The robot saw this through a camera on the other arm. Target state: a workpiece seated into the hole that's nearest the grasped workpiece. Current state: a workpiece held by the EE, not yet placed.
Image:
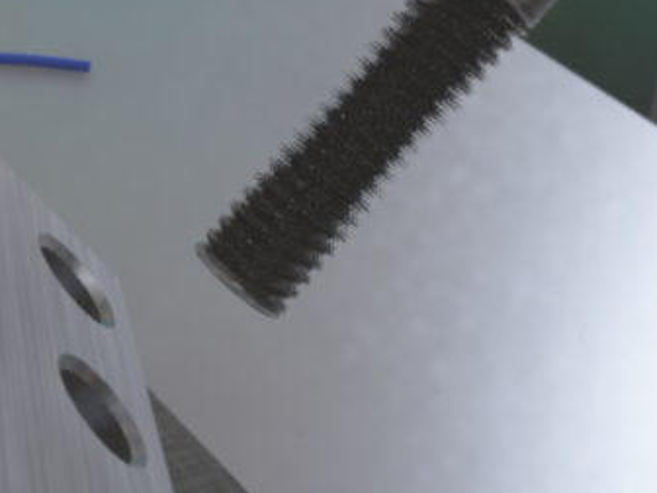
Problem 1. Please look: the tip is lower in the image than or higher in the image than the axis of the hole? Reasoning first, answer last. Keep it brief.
Tip at (235, 282), hole at (103, 410)
Gap along the axis ≈ 31.7 mm
Pushed straight in, it lands at (92, 391)
Its miss has a component of 21.7 px toward the top of the picture
Scale that way ≈ 5.75 px/mm
Offset = 21.7 / 5.75 = 3.8 mm
So: Higher
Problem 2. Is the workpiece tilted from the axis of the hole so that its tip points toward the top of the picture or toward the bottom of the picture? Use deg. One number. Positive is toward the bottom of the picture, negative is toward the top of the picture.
+12
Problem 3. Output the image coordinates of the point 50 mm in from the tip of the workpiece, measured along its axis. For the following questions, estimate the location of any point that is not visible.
(428, 58)
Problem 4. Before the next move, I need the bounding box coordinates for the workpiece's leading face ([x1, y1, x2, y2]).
[195, 248, 275, 318]
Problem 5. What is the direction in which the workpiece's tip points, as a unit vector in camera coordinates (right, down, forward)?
[-0.64, 0.76, 0.13]
